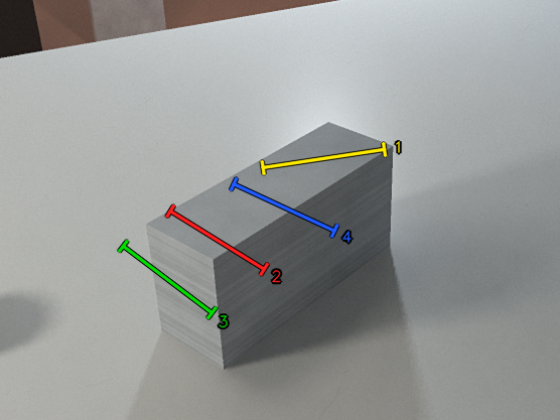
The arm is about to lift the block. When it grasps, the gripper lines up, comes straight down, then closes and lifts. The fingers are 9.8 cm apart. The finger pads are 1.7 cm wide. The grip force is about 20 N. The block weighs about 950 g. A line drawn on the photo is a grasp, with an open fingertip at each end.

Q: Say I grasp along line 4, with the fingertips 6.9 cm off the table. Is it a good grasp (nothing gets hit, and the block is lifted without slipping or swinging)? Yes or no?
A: Yes
